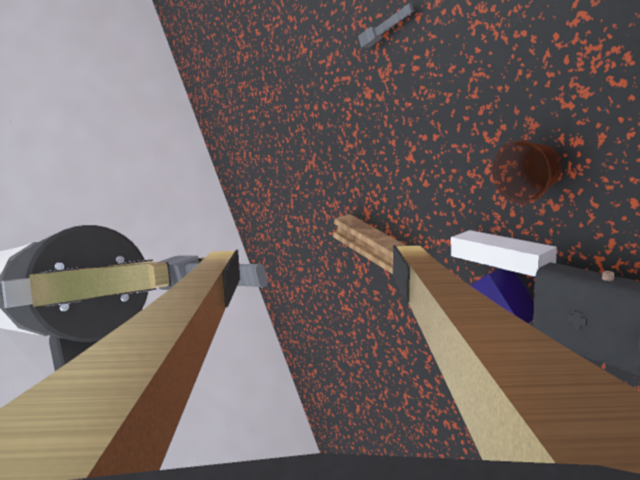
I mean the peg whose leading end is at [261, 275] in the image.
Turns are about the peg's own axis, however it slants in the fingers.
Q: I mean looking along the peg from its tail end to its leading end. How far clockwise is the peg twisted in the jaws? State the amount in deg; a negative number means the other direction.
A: 12

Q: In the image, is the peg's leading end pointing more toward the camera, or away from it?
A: Toward
